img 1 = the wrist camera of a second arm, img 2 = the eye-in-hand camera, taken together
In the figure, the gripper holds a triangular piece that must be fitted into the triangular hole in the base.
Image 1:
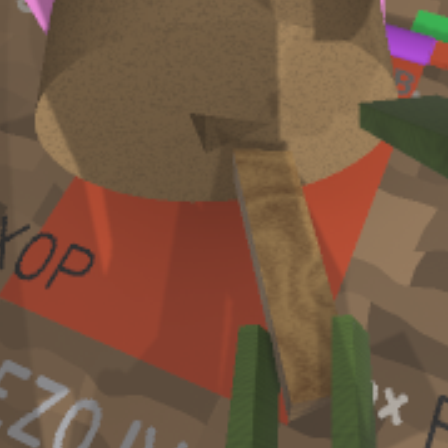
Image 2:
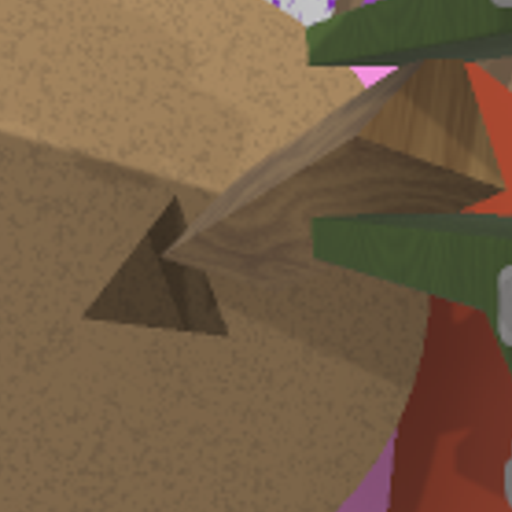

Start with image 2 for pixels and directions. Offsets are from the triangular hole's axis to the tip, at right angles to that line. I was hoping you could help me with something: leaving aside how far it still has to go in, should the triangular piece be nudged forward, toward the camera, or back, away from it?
forward

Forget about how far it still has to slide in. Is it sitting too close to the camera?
No

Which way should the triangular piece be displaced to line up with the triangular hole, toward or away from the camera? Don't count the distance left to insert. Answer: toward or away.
toward

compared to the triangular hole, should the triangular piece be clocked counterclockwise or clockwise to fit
counterclockwise

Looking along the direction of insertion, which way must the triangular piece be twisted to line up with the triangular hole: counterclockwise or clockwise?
counterclockwise

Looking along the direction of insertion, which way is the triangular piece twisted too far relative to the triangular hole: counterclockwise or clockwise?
clockwise

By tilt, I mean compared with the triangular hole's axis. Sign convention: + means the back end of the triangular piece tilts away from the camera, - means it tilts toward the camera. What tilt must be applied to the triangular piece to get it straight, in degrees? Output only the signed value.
-4.5

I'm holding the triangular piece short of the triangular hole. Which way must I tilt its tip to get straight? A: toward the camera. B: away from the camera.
B

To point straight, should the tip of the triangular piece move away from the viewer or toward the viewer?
away

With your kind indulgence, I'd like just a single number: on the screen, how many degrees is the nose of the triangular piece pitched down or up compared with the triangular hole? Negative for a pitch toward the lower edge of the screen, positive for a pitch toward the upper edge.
-9.3°

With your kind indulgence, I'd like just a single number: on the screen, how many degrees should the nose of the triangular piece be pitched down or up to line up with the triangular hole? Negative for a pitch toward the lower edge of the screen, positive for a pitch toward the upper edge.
+9.3°

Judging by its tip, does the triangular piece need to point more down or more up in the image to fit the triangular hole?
up

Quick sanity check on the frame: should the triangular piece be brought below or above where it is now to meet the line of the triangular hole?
Below
